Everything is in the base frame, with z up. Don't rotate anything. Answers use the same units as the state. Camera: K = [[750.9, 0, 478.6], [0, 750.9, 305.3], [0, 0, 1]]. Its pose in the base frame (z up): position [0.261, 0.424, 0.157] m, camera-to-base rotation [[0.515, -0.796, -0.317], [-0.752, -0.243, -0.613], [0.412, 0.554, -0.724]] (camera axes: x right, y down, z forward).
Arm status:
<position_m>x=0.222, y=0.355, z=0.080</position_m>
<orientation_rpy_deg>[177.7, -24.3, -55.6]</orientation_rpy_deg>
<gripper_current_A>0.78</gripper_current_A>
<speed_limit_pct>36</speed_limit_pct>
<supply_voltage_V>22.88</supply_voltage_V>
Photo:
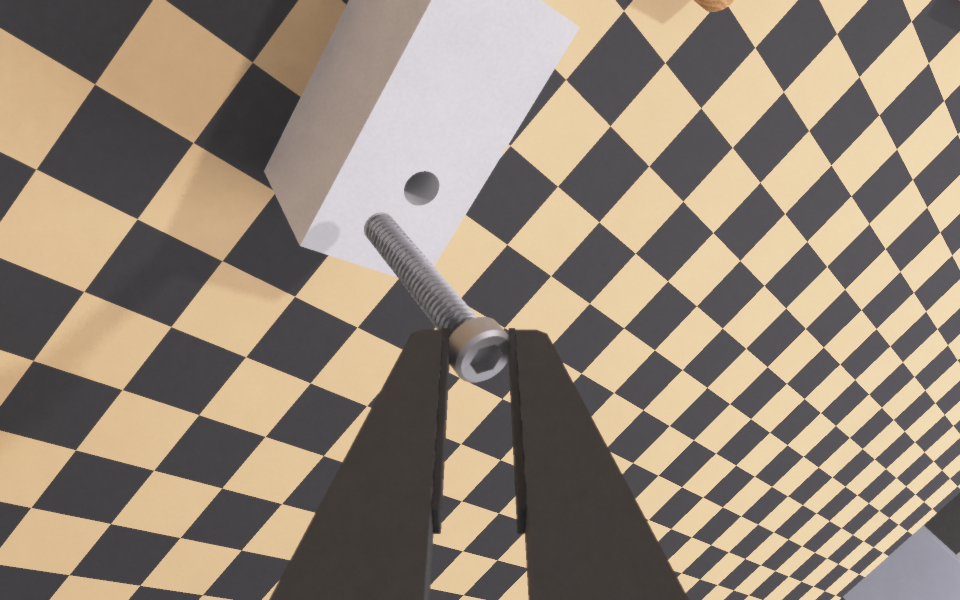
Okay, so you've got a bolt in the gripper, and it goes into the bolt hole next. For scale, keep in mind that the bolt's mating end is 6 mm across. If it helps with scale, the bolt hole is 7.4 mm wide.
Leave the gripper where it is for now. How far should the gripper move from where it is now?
x=0.000, y=0.000, z=0.000

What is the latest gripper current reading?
0.78 A
